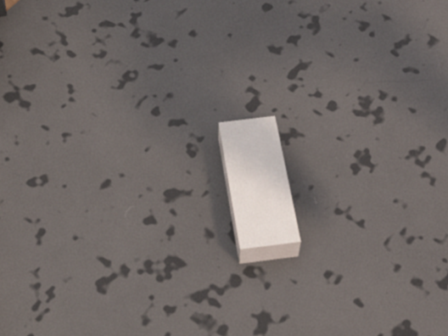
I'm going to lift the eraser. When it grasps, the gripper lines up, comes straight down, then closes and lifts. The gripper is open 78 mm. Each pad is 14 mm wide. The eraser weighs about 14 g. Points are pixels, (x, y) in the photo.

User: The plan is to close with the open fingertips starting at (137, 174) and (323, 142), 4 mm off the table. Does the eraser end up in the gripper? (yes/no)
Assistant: yes
